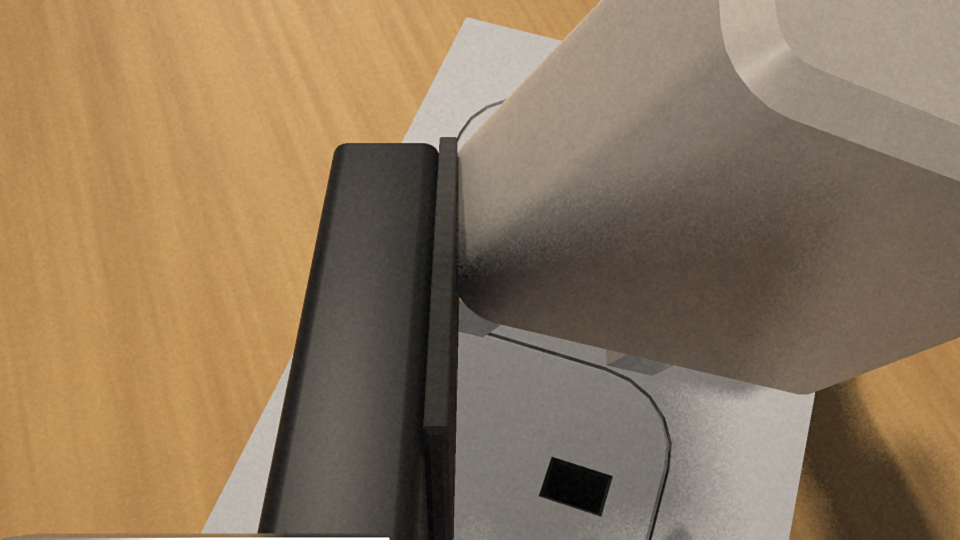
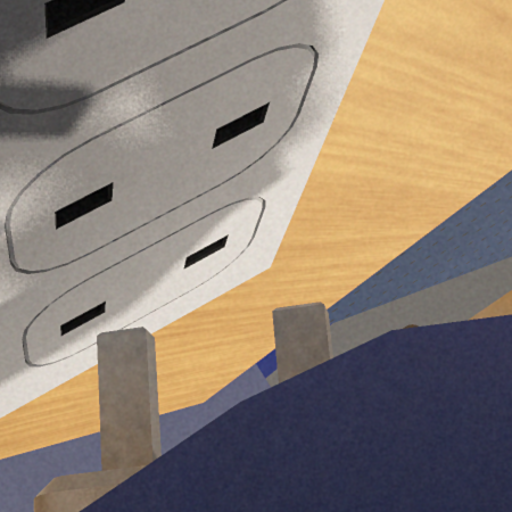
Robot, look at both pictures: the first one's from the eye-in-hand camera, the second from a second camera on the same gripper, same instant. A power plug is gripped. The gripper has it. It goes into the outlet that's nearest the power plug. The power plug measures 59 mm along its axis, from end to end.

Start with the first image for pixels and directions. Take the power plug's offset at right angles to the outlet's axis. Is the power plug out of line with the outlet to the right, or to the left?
right
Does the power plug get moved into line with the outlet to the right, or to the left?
left
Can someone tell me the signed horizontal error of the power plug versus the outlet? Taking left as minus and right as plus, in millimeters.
+5.0 mm
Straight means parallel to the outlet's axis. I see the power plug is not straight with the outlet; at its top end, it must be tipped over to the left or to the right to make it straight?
It must be tipped to the left.
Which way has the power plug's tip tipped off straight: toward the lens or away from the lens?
Away from the lens, by 7°.
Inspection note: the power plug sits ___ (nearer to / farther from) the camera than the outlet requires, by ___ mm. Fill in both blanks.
Farther from, 7.1 mm
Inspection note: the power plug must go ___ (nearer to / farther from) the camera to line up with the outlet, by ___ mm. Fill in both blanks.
Nearer to, 7.1 mm
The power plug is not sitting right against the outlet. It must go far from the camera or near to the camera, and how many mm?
Near to the camera, by 7.1 mm.
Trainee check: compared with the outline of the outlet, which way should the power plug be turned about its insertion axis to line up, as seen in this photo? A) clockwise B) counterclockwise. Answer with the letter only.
A
